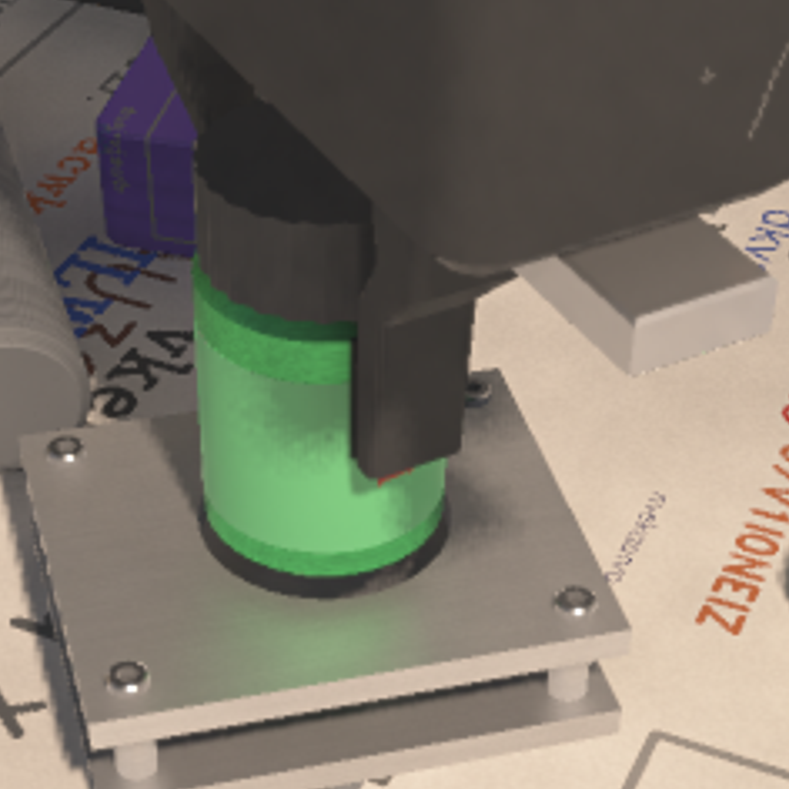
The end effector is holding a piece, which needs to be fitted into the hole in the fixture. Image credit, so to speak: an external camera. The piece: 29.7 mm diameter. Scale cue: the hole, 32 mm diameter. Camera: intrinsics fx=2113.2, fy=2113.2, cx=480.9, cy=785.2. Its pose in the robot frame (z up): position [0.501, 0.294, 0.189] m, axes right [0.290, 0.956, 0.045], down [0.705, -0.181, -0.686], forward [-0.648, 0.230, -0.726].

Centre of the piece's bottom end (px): [324, 510]
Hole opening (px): [325, 515]
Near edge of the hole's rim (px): [326, 599]
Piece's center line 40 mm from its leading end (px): [322, 229]
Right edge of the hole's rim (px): [451, 514]
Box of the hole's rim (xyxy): [198, 437, 451, 598]
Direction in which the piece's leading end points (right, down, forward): [-0.05, 0.69, 0.72]
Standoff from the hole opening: 1.5 mm
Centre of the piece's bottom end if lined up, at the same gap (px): [325, 505]
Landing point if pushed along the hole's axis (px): [324, 519]
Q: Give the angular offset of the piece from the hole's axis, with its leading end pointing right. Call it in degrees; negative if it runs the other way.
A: 0
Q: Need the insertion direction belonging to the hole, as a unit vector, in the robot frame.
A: [0.00, 0.00, -1.00]
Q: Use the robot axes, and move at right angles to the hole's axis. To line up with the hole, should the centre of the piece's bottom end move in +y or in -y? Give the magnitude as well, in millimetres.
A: +y, 0.3 mm
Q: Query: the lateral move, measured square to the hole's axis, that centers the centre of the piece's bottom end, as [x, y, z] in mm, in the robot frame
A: [-0.9, 0.3, 0.0]
